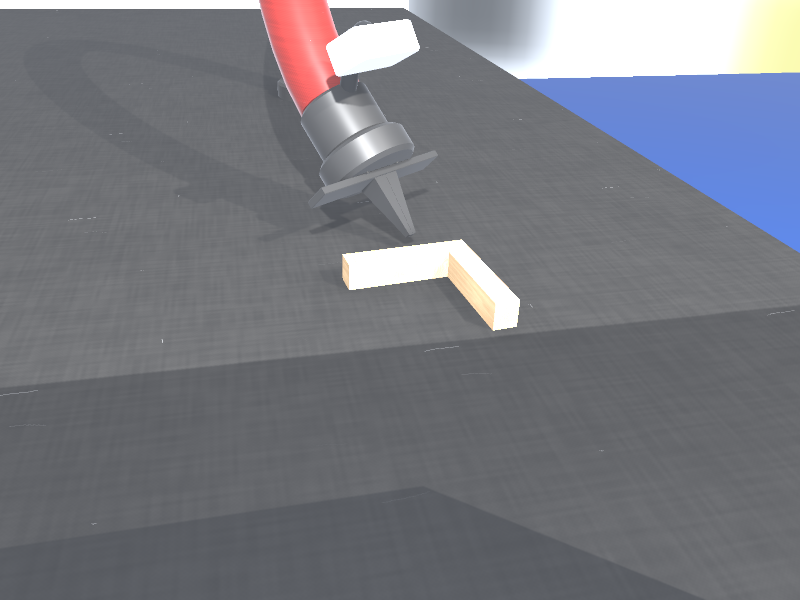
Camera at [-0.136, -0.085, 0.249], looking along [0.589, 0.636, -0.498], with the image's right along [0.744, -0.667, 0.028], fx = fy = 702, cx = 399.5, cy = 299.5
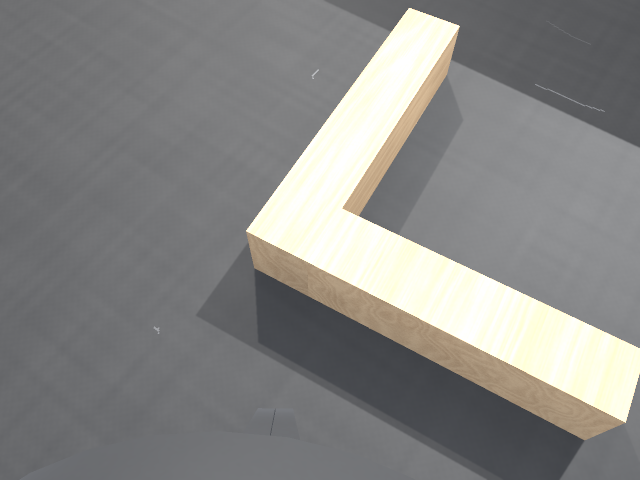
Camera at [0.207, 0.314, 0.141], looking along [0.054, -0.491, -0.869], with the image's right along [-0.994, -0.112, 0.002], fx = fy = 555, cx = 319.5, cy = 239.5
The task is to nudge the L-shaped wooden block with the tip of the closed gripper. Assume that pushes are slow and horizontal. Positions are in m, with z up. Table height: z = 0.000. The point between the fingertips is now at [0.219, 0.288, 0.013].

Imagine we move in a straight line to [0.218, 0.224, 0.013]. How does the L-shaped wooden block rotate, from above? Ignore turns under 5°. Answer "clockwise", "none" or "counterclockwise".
clockwise
